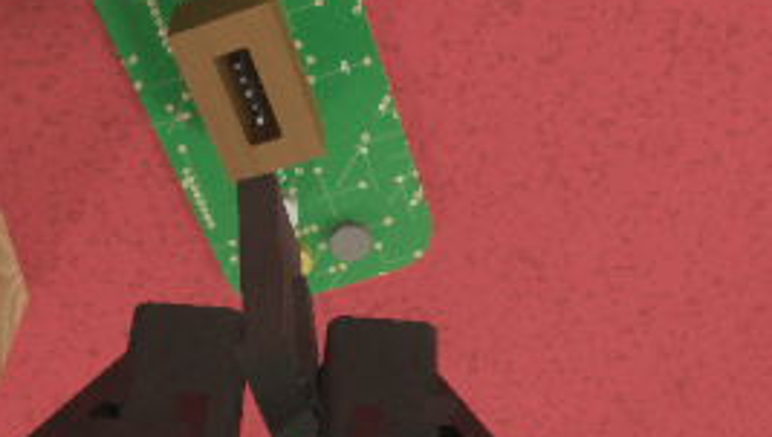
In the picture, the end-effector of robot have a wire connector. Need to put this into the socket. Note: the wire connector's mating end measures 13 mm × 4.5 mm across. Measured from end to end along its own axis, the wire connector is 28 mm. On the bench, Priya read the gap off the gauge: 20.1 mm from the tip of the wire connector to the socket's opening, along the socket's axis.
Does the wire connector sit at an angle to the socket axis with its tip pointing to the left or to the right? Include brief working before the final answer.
Tip at (269, 217)
20 mm back along its center line: (278, 344)
If it were straight, that would be at (268, 317)
The difference has a component of 11.5 px to the right
At about 9.93 px/mm, that's 11.5 / 9.93 = 1.2 mm
Its back end leans asin(1.2 / 20) = 3° that way, so its tip points to the left
So: left
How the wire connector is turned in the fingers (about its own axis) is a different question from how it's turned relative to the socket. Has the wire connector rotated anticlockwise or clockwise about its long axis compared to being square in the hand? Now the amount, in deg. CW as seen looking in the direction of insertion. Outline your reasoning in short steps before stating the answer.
Across its tip, its midline runs from (251, 221) to (288, 212)
Square in the fingers, that would run from (250, 217) to (289, 217)
So it's rolled about 17° anticlockwise
So: 17° anticlockwise
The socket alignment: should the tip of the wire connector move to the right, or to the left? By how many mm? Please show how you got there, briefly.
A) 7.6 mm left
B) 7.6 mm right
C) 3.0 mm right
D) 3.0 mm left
Tip at (269, 217), socket at (248, 98)
Gap along the axis ≈ 20.1 mm
Pushed straight in, it lands at (270, 141)
Its miss has a component of 23.0 px to the right
Scale that way ≈ 7.63 px/mm
Offset = 23.0 / 7.63 = 3.0 mm
So: D
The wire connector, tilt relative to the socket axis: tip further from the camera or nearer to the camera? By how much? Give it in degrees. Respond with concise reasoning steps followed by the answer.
If it were straight, the wire connector would be seen about 30° from end-on
It's seen about 41° from end-on
Its back end leans 41 - 30 = 11° further from the camera, so its tip points nearer to the camera
So: 11° nearer
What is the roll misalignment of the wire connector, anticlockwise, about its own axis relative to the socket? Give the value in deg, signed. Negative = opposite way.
-6
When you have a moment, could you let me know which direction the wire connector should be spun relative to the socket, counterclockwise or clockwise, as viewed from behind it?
Counterclockwise
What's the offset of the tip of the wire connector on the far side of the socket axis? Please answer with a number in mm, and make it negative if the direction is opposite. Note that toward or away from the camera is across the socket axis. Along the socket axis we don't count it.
6.0
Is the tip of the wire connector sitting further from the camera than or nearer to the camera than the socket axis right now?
further
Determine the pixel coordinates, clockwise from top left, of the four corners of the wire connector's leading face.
(235, 179), (274, 170), (301, 252), (265, 260)
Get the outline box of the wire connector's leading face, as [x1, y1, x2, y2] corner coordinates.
[235, 170, 301, 260]
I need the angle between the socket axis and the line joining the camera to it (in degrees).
23
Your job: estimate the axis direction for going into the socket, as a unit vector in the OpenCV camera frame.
[-0.05, -0.56, 0.83]
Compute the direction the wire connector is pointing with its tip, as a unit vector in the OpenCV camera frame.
[-0.09, -0.70, 0.71]
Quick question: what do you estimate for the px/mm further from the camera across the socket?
7.2
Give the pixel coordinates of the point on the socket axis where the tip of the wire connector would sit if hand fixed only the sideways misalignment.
(244, 170)
